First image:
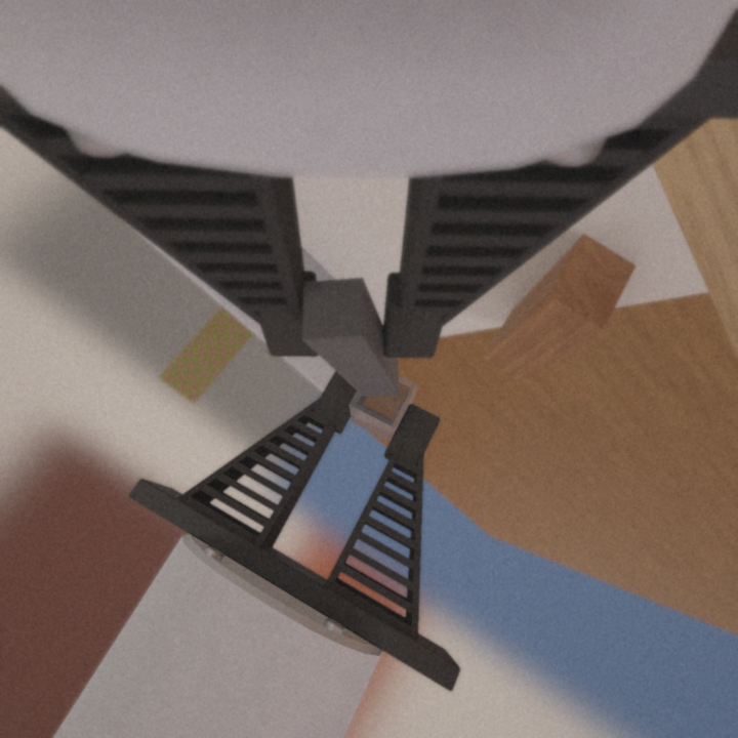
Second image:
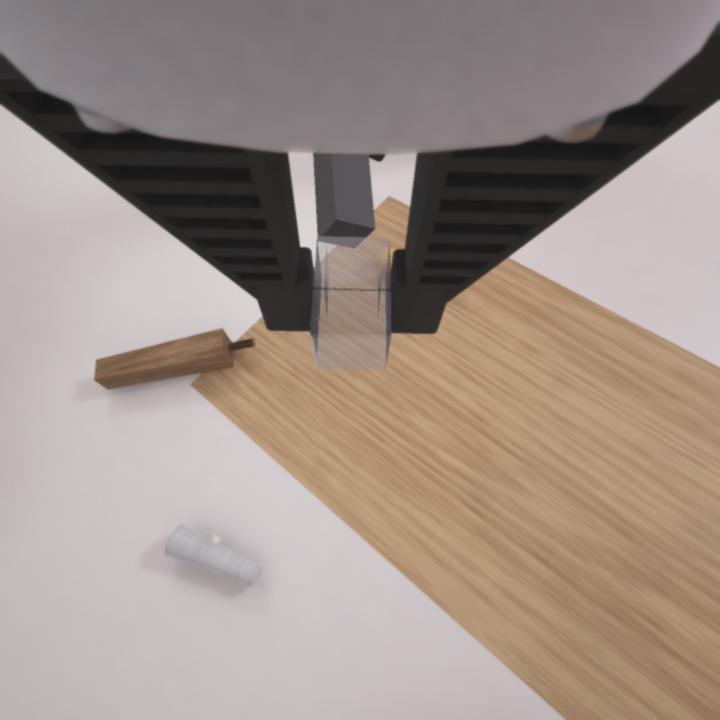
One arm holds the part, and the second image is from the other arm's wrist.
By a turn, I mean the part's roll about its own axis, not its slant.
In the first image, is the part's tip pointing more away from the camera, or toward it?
away
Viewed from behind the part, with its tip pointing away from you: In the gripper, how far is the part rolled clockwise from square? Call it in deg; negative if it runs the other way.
-1
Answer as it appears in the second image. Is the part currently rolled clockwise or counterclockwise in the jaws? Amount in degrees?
clockwise, 1°
